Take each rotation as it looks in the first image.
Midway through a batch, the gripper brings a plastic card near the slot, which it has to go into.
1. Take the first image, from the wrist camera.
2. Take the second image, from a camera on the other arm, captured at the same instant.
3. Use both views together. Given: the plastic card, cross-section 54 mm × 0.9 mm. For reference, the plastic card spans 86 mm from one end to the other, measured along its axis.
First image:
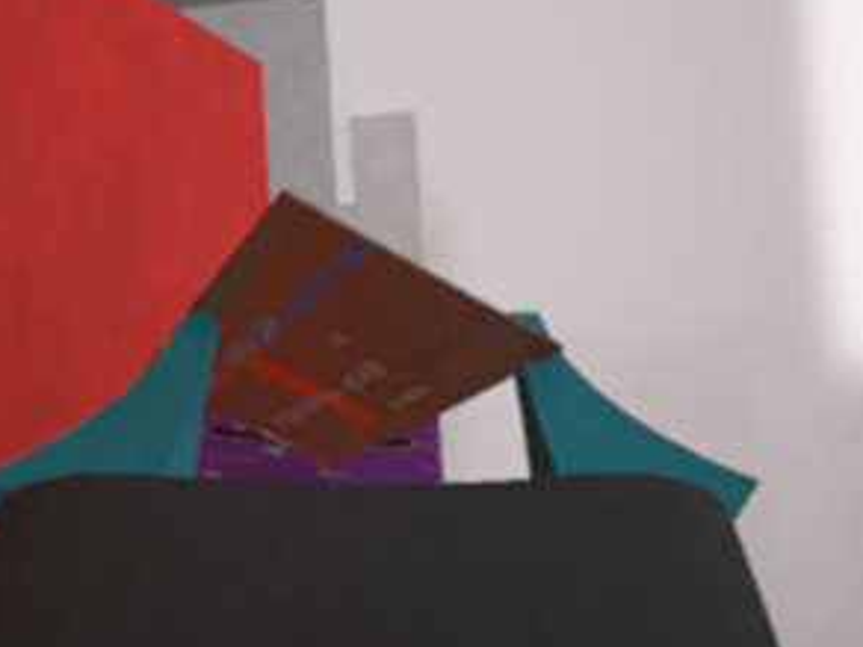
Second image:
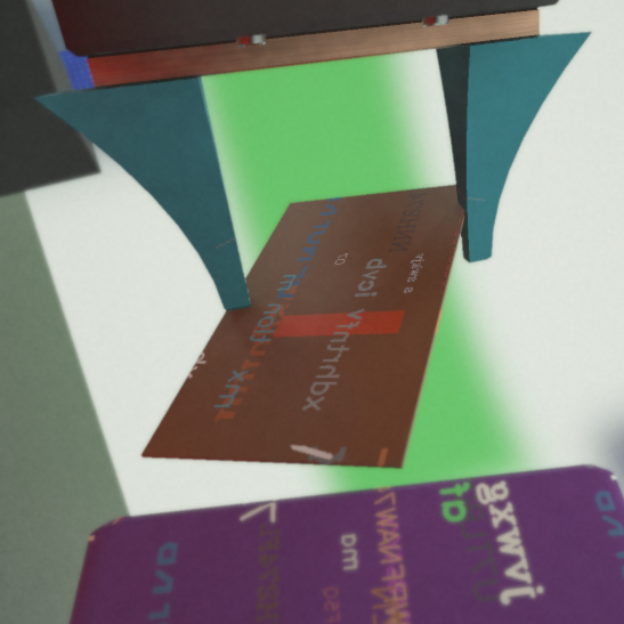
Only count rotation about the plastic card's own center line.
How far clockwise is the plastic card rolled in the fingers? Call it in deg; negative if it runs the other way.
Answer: +15.6

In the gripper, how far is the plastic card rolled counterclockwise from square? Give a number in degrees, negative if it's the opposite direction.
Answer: -15.6
